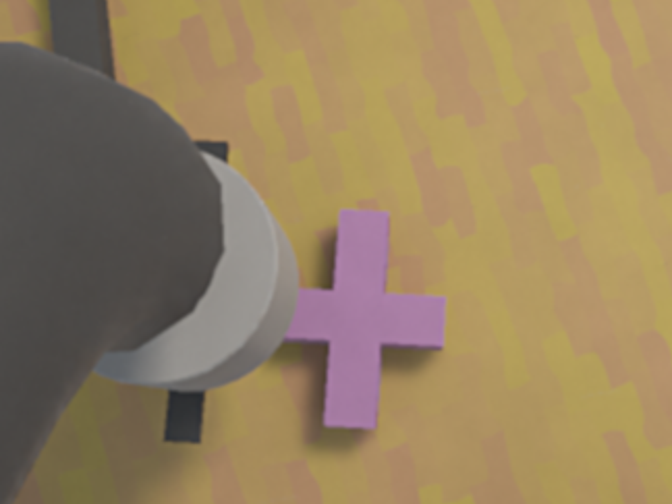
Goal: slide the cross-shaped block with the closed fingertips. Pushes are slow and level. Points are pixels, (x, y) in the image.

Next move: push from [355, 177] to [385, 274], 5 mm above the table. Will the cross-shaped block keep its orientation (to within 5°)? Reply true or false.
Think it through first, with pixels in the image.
In the image, it goes mostly down.
The center of mass is at [358, 319].
The push's line passes right of the center of mass.
Pushing down, right of the center of mass, turns it clockwise.
Answer: false
